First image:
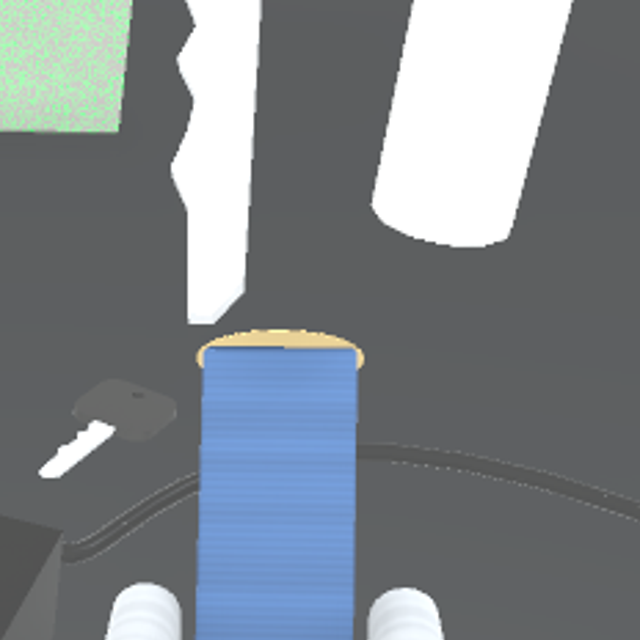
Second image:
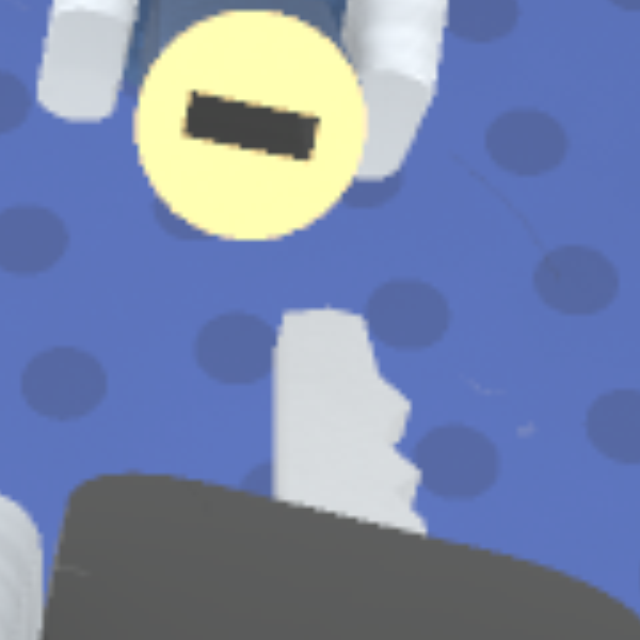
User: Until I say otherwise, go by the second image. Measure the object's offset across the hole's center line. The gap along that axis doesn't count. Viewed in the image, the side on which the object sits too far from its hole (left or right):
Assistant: Right
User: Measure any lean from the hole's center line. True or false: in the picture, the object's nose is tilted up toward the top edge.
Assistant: True
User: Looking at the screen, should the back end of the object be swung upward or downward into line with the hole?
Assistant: upward
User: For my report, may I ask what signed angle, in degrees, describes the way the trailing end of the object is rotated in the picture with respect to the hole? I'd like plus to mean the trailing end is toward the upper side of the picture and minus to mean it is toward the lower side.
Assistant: -3°
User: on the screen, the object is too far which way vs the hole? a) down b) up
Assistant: a
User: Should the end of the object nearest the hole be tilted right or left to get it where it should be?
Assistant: left
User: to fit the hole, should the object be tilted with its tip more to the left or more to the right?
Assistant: left
